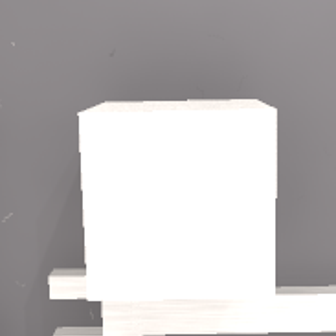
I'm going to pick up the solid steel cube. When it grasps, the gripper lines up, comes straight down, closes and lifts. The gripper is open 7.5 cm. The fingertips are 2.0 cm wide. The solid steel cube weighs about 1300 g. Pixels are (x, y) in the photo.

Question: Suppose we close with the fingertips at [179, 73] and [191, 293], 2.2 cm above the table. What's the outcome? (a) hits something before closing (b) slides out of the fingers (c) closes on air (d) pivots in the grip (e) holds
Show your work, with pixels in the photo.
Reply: Way in: clear.
The fingers overlap it by 3.3 cm from their tips.
Width at the pads: 5.5 cm
Once gripped, the pads press on it head-on.
Weight: about 1300 g
Center of mass: [180, 189], 0.2 cm horizontally from the middle of where it's gripped
The pads can hold that.
Answer: e
